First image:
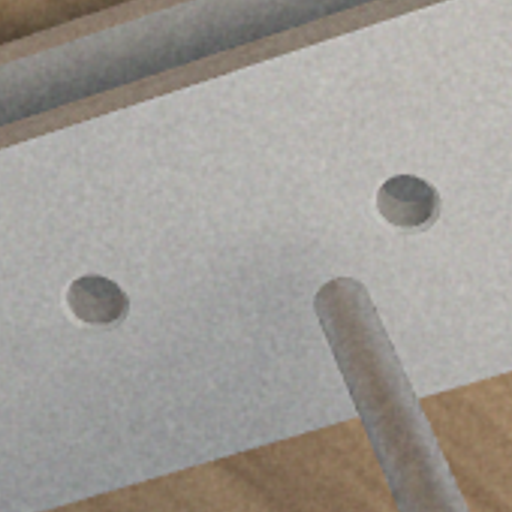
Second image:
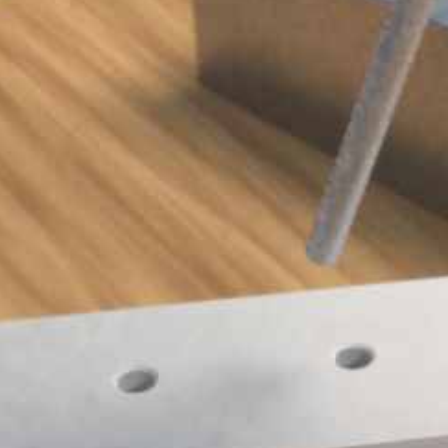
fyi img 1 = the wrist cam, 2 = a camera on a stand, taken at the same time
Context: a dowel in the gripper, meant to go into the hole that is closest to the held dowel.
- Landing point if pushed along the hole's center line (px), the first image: (357, 202)
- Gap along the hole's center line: 14.8 mm
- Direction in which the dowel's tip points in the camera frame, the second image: [-0.31, 0.71, 0.63]
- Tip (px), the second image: (321, 254)
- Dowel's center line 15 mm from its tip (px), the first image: (390, 411)
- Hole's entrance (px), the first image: (405, 204)
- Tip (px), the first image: (341, 301)
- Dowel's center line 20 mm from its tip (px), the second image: (369, 121)
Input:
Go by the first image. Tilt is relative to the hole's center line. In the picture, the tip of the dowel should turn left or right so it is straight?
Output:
right
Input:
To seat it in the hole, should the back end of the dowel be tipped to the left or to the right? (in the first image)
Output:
left
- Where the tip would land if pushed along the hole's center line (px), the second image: (323, 351)
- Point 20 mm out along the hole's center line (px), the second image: (351, 222)
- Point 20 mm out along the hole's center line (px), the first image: (387, 340)
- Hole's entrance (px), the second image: (353, 355)
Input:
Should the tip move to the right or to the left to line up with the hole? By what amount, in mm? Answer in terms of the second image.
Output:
3.7 mm right
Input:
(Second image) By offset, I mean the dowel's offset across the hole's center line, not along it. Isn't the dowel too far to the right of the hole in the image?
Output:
No
